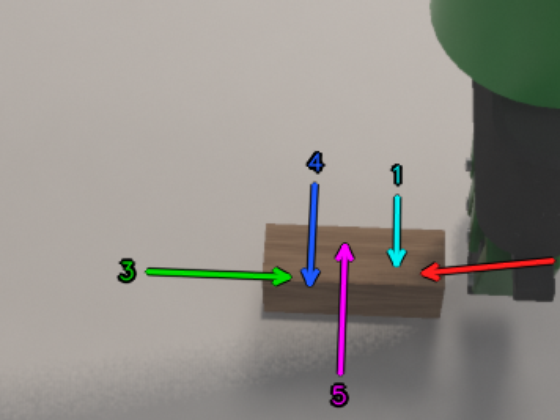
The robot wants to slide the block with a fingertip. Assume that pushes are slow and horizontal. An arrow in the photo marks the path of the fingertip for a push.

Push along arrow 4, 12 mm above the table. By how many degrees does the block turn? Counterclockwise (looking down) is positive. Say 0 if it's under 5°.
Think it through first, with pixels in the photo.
The push goes from [314, 185] to [309, 283].
In the photo, it goes mostly down.
The center of mass is at [353, 271].
The push's line passes left of the center of mass.
Pushing down, left of the center of mass, turns it counterclockwise.
Answer: 43
